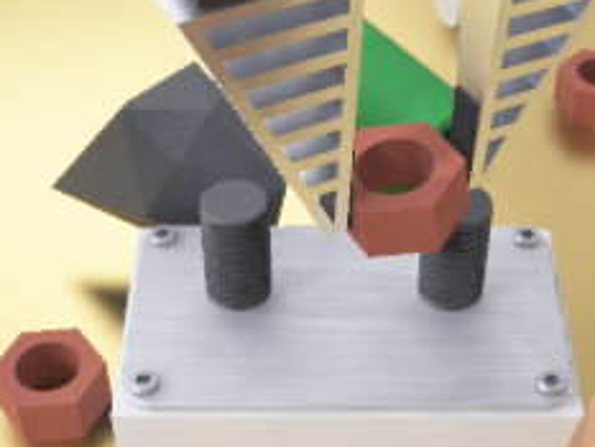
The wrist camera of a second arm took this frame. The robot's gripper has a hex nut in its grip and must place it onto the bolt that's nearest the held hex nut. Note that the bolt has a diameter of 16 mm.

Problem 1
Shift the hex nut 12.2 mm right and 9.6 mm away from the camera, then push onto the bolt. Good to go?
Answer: No. Tilt the hex nut's rear end 8° right and 6° away from the camera, pivoting on its lower end. Then make that move, and push it straight on.
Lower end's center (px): [401, 211]
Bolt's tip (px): [458, 200]
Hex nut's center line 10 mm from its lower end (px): [396, 178]
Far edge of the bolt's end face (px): [459, 180]
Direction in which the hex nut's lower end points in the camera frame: [0.19, 0.62, 0.76]
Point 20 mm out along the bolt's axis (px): [465, 128]
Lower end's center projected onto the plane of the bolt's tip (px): [401, 224]
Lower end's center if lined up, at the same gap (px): [459, 187]
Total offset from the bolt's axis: 15.5 mm
